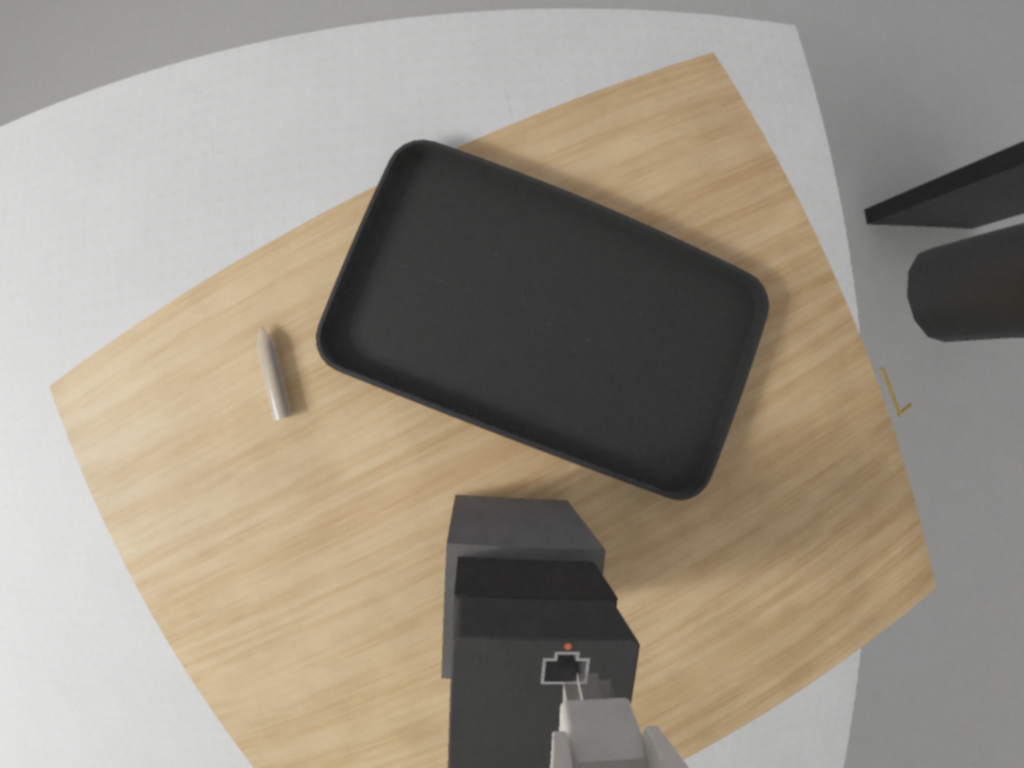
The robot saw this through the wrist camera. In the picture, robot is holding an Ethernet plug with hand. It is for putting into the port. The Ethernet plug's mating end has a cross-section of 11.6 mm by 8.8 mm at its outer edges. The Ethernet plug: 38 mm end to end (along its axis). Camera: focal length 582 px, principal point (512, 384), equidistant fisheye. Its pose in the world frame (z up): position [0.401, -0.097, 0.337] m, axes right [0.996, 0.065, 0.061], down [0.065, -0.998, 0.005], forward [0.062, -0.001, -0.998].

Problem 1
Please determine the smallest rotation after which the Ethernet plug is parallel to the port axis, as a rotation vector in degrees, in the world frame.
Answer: [0, 4, 0]

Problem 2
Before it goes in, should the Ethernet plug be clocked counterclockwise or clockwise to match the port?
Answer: clockwise

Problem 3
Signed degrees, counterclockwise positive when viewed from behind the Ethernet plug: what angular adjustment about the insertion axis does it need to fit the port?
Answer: -4

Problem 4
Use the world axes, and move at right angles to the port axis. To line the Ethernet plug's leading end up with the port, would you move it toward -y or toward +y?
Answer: -y

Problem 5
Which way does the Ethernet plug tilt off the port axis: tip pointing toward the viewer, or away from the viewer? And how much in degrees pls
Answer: Away, 1°

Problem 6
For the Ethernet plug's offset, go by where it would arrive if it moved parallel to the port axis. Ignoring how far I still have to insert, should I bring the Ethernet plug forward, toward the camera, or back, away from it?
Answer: I should bring it back.

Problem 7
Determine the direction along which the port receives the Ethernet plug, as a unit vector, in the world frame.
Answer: [0.00, 0.00, -1.00]

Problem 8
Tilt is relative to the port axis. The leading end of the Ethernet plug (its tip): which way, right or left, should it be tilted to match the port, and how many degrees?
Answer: Left, 3°

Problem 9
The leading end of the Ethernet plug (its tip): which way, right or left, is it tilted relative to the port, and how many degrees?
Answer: Right, 3°

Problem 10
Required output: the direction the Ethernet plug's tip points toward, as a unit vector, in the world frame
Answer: [0.06, 0.00, -1.00]

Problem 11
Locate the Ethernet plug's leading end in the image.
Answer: (586, 691)

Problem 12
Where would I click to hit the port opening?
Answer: (565, 671)

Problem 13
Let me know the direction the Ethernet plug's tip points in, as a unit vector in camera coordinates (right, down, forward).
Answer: [0.00, 0.00, 1.00]

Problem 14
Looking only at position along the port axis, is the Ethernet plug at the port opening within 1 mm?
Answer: No

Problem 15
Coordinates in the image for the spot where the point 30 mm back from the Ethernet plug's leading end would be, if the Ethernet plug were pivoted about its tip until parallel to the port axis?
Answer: (612, 760)

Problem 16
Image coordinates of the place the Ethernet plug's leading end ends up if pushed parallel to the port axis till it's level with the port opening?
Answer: (569, 646)
